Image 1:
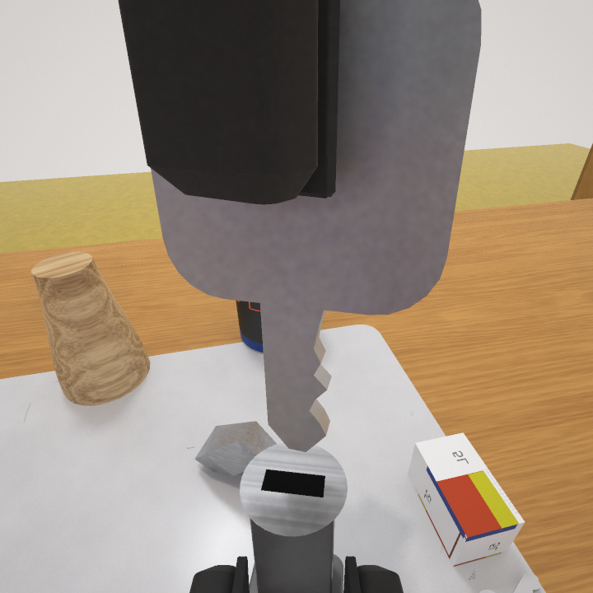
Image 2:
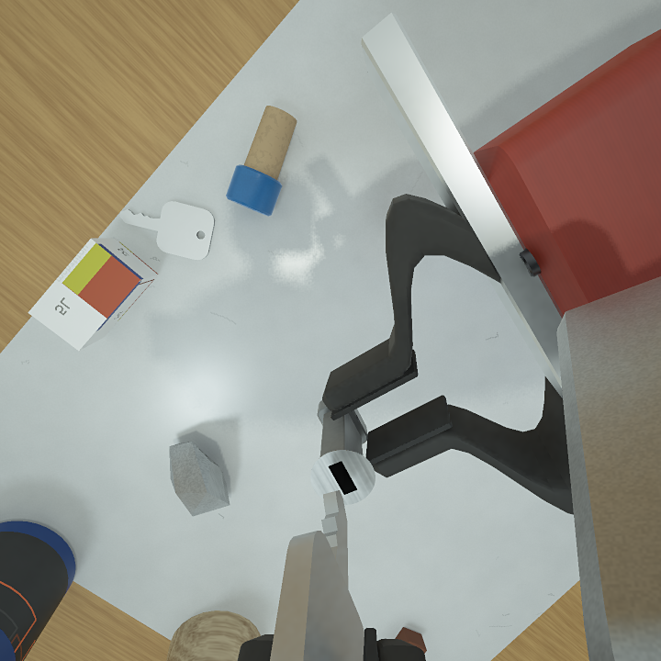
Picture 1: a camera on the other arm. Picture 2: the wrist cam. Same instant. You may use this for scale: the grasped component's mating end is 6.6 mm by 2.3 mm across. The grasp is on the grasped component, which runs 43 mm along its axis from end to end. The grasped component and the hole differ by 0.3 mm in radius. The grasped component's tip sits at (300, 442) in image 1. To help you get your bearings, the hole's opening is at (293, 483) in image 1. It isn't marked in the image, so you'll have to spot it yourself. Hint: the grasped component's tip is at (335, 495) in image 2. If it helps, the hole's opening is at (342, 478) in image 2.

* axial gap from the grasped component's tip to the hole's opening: 5.3 mm
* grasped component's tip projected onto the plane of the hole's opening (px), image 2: (335, 477)
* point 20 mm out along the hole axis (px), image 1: (289, 337)
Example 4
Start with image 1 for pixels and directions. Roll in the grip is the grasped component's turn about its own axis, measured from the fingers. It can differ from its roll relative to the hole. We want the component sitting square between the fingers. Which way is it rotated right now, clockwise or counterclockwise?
Right now it's rotated counterclockwise, by 19°.
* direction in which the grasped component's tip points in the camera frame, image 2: [0.03, -0.30, 0.95]
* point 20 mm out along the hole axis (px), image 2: (343, 563)
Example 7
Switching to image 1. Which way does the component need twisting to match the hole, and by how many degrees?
Counterclockwise, 8°
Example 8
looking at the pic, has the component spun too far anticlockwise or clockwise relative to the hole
clockwise
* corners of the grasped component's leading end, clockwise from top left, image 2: (327, 493), (339, 489), (343, 498), (331, 501)
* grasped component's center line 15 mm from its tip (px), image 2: (333, 564)
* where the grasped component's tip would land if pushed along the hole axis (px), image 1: (300, 475)
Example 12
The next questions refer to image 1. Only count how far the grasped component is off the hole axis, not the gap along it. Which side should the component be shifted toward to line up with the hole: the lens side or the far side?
the lens side
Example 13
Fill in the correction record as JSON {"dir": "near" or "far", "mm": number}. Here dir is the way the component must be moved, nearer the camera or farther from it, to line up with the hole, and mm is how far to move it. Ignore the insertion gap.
{"dir": "near", "mm": 1.1}
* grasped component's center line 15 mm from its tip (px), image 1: (297, 328)
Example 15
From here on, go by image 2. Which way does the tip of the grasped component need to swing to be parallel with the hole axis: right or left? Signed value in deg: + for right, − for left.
0
